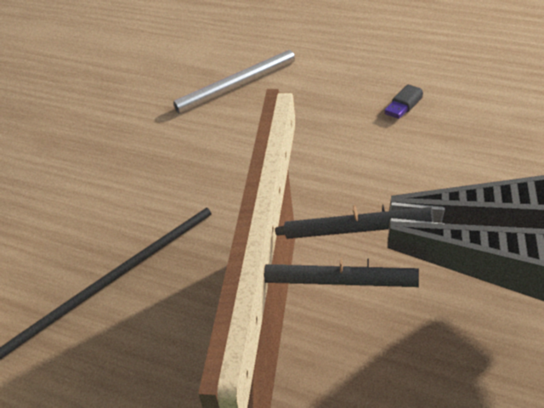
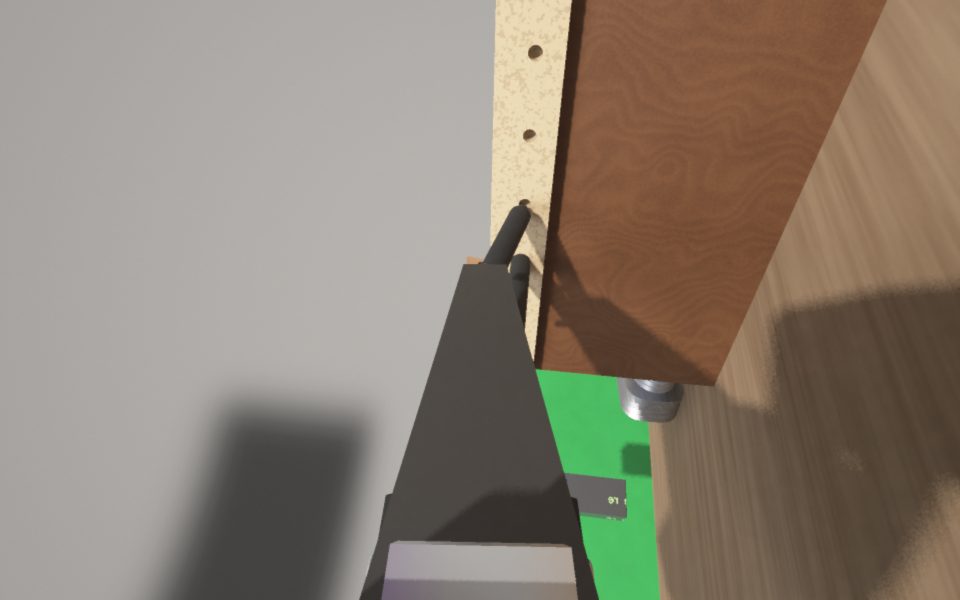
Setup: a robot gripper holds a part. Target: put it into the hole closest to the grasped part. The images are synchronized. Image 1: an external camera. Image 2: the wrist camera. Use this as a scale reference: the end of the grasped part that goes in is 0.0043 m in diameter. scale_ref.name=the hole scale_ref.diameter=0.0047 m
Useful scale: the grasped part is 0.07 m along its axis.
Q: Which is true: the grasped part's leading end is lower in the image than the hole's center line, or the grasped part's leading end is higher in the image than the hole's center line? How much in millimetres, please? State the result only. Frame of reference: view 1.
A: lower, 0.4 mm

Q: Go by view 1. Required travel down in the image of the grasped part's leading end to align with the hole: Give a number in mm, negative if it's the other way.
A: -0.4

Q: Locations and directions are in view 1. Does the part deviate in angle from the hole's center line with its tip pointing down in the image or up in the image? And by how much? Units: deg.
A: down, 6°

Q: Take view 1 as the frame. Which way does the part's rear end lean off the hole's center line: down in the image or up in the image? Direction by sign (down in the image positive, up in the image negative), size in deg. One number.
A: -6

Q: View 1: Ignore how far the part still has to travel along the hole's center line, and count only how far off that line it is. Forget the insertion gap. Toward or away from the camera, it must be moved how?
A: Away from the camera

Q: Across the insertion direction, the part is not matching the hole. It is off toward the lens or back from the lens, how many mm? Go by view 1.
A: Toward the lens, 1.0 mm.

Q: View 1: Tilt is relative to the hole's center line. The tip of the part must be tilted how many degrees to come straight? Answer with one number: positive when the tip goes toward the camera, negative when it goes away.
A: +8°

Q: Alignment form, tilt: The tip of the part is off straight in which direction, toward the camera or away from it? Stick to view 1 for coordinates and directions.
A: The tip is off straight by 8° away from the camera.

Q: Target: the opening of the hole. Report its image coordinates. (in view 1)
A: (272, 230)

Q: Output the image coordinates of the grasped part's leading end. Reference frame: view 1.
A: (275, 231)

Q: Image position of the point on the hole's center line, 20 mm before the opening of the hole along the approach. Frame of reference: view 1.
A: (316, 231)

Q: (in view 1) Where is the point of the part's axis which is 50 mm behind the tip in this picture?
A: (385, 220)

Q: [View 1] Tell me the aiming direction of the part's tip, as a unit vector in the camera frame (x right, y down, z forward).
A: [-0.95, 0.10, 0.29]

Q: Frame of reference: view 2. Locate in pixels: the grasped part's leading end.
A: (523, 208)

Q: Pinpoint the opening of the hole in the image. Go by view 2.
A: (524, 204)

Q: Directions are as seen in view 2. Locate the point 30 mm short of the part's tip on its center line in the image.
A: (501, 252)

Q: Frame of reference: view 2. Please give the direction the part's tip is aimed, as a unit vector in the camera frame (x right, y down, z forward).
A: [0.30, -0.61, 0.73]

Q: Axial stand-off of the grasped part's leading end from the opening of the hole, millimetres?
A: 1.6 mm

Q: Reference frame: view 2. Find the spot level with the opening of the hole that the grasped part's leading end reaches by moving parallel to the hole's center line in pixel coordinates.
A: (523, 206)

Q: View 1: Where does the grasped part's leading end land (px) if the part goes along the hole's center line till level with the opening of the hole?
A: (272, 231)

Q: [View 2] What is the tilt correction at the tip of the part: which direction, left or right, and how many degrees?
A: Left, 10°

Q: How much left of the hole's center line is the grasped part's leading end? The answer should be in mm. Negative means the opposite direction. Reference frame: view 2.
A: +0.4
